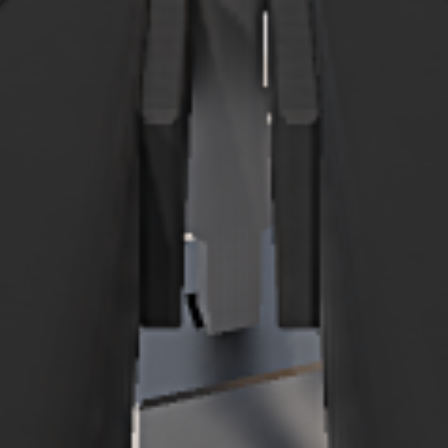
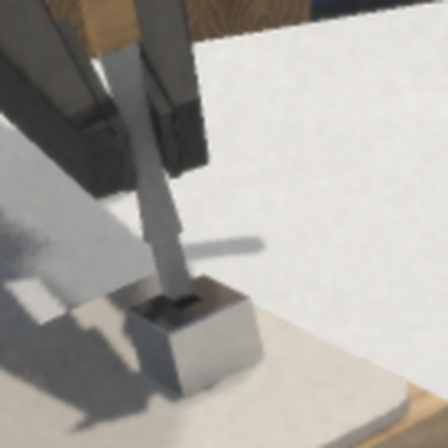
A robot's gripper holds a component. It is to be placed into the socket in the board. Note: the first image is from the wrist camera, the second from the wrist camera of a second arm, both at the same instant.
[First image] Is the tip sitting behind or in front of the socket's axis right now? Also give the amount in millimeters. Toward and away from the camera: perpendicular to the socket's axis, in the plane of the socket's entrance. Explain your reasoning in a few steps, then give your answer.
The first image: tip at (229, 315), socket at (219, 305)
The second image: tip at (177, 293), socket at (186, 302)
Let g be the gap along the axis, d the offset away from the first image's camera, and s the offset to the right in the first image
s ≈ 0.7 mm
In the first image it looks -0.6 mm out along the axis: 0.66 g + 0.75 d = -0.6
In the second image it looks 1.6 mm out along the axis: 0.91 g - 0.41 d - 0.08 s = 1.6
Solving: g = 1.0 mm, d = -1.7 mm
Final answer: 1.7 mm in front

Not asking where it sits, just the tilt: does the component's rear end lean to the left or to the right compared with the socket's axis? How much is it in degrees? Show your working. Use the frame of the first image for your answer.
Tip at (229, 315)
20 mm back along its center line: (229, 96)
If it were straight, that would be at (229, 96)
The difference has a component of 0.0 px to the right
At about 15.81 px/mm, that's 0.0 / 15.81 = 0.0 mm
Its rear end leans asin(0.0 / 20) = 0° that way
Final answer: 0°

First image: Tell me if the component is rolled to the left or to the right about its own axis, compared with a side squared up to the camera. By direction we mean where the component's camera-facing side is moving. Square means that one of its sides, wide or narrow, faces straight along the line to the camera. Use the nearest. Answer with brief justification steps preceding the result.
Across its tip, its midline runs from (203, 321) to (255, 309)
Square to the camera, that would run from (202, 315) to (256, 315)
So it's rolled about 16° to the right
Final answer: Right

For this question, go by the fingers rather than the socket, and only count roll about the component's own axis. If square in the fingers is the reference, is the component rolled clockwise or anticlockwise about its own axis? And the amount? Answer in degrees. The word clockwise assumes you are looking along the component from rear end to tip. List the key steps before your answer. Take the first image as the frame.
Across its tip, its midline runs from (203, 321) to (255, 309)
Square in the fingers, that would run from (202, 315) to (256, 315)
So it's rolled about 16° anticlockwise
Final answer: 16° anticlockwise
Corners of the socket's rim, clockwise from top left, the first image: (184, 294), (242, 282), (254, 316), (195, 329)
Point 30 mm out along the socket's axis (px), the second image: (141, 116)
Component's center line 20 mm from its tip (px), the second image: (147, 171)
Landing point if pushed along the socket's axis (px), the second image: (179, 299)
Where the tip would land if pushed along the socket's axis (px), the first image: (229, 326)
